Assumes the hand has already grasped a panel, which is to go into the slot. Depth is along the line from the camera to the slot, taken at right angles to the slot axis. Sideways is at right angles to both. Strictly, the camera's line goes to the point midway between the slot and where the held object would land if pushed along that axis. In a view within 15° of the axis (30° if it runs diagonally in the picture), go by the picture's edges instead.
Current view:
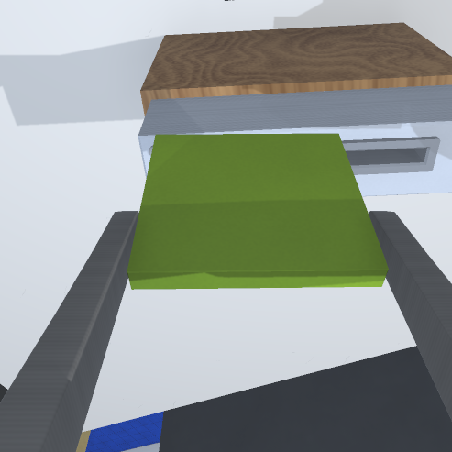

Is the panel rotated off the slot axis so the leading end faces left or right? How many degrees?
right, 2 degrees

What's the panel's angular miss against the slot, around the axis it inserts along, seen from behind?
3 degrees clockwise

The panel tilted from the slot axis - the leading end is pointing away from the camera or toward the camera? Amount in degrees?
toward, 6 degrees

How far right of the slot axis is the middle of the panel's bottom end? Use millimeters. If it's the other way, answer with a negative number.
-29.3

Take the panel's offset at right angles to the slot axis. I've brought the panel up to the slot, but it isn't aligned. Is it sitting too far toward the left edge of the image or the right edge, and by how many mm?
The left edge, 29.3 mm

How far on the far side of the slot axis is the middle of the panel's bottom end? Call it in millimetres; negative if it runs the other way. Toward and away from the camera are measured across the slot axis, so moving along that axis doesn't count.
-33.1

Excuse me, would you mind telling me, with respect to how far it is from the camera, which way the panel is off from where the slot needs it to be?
Too near the camera

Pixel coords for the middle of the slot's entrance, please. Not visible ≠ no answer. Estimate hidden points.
[354, 159]

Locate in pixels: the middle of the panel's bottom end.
[247, 141]

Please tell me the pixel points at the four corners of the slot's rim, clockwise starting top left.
[283, 155], [428, 148], [424, 163], [283, 169]

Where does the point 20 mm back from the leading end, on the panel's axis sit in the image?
[250, 188]

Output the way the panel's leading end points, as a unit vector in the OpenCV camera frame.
[-0.01, -0.67, 0.74]

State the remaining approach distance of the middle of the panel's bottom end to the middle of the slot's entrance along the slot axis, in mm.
26.3 mm

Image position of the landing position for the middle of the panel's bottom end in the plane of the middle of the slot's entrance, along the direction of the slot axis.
[243, 104]
